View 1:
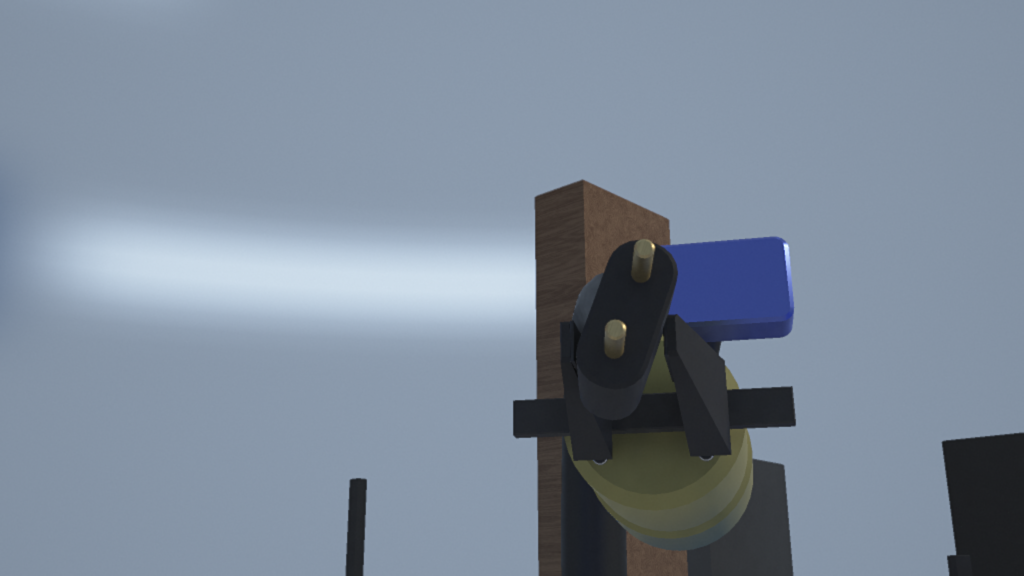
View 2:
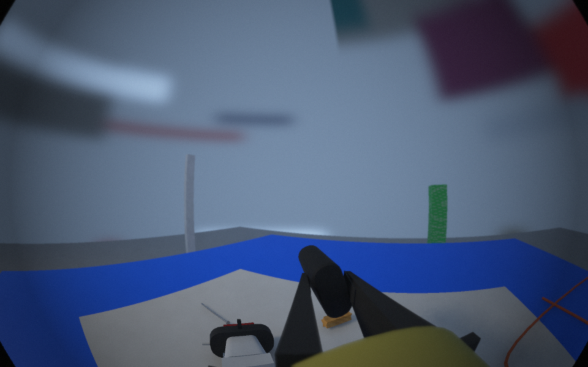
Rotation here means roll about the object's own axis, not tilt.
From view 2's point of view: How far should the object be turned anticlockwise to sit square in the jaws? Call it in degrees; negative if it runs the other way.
-21
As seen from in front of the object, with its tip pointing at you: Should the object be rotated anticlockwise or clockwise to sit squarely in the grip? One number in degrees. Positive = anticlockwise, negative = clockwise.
21
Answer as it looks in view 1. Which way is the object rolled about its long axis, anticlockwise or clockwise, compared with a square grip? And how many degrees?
clockwise, 21 deg
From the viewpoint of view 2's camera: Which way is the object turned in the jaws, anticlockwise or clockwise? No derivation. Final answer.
anticlockwise
